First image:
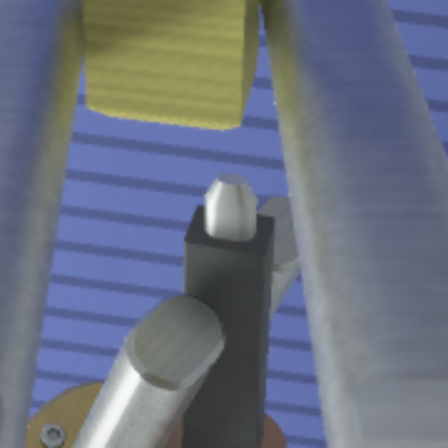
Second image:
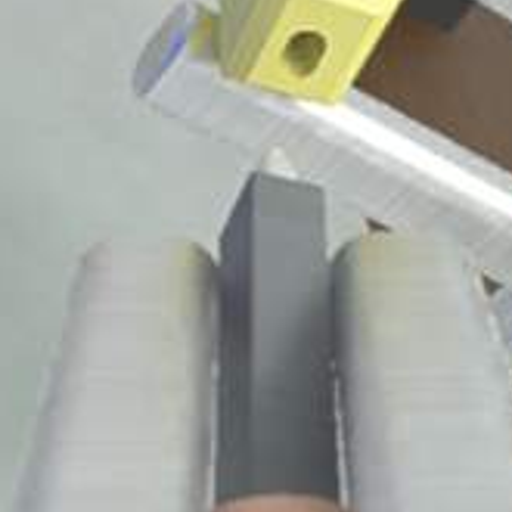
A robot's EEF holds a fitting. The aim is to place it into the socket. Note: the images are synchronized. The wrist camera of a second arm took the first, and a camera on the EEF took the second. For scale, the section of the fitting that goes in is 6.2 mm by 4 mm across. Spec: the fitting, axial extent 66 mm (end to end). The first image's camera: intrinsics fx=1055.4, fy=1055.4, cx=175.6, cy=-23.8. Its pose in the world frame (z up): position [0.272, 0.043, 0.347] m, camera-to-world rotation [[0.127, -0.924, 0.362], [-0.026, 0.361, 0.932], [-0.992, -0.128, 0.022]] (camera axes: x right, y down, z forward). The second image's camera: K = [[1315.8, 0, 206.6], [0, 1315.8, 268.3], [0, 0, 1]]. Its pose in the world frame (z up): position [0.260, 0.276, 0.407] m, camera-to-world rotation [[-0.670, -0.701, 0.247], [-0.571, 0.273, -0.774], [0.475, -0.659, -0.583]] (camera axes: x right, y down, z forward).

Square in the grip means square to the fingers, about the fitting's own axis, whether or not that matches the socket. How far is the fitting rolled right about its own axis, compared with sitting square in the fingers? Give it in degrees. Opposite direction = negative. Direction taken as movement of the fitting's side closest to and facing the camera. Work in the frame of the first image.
21
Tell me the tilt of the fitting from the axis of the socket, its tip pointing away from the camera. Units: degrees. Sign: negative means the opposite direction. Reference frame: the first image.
-2
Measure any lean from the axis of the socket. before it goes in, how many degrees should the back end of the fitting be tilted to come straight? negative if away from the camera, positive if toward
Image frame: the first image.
+2°
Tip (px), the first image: [231, 178]
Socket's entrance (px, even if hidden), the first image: [185, 100]
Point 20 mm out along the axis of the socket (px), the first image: [183, 243]
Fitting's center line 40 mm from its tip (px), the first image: [224, 420]
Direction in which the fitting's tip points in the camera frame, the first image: [0.00, -0.90, -0.44]
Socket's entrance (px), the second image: [302, 55]
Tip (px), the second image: [269, 160]
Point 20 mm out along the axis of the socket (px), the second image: [314, 192]
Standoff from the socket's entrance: 11.0 mm
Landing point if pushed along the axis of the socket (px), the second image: [265, 88]
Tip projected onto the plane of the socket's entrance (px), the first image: [234, 97]
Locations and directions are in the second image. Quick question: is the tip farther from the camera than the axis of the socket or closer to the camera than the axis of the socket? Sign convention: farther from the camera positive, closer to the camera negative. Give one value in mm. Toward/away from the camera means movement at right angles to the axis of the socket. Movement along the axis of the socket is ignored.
4.0
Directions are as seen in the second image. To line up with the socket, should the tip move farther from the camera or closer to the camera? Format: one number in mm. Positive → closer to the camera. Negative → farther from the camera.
4.0
